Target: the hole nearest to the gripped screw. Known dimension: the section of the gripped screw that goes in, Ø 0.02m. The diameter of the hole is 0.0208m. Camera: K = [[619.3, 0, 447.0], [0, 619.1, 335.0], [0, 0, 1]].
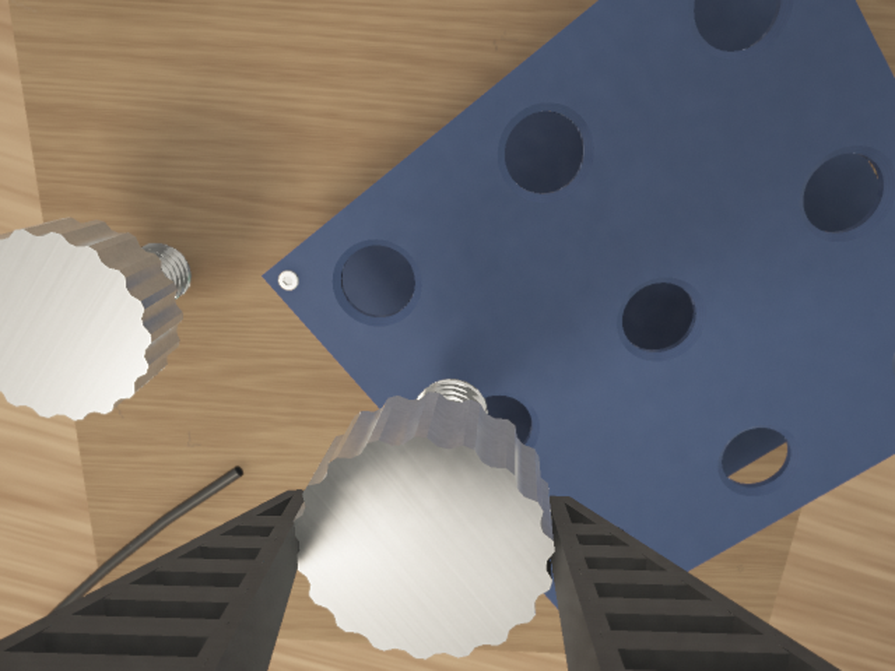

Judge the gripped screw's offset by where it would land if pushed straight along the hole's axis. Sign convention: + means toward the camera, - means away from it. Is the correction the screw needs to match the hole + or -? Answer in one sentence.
The correction is -.

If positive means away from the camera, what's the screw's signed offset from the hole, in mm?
-14 mm

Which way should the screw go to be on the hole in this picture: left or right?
right

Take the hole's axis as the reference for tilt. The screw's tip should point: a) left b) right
a

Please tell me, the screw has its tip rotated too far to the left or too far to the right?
Too far to the right.
